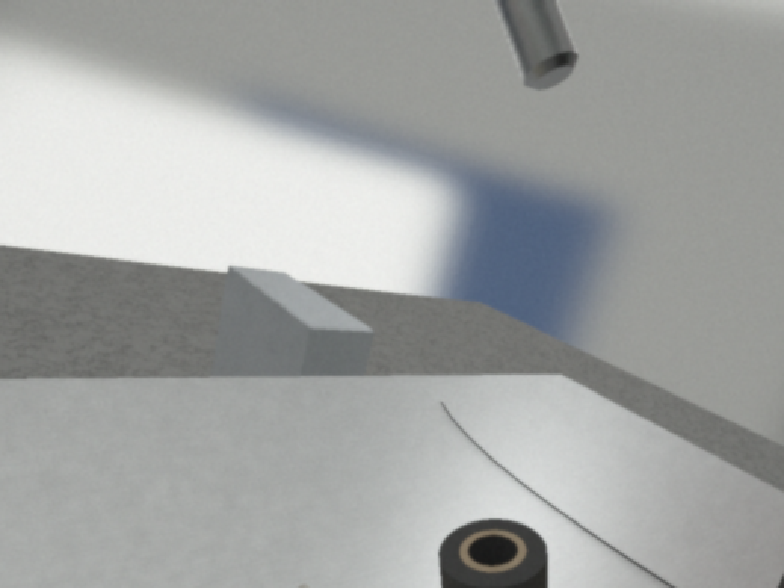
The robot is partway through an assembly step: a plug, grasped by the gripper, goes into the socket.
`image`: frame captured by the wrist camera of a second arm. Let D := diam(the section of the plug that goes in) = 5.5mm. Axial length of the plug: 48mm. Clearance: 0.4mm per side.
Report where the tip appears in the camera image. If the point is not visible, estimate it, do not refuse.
(553, 78)
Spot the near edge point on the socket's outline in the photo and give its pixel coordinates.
(491, 566)
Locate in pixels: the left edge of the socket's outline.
(467, 550)
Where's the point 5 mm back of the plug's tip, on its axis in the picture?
(534, 27)
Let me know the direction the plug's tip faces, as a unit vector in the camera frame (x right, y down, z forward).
[0.36, 0.93, 0.04]
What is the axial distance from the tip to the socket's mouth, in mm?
51.9
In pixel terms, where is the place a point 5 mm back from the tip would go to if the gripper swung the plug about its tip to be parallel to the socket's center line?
(553, 17)
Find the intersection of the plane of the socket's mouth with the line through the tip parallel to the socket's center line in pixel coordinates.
(555, 544)
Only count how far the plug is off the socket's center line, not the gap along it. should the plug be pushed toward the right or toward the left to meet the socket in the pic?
toward the left
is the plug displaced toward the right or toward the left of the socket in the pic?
toward the right
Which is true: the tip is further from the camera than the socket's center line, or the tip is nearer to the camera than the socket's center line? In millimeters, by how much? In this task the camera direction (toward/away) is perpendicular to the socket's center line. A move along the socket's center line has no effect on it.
1.1 mm further
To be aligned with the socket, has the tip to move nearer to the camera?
yes
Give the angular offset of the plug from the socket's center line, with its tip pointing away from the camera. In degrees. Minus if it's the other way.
-14
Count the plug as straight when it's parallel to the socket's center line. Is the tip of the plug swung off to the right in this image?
Yes.
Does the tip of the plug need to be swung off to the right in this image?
No.
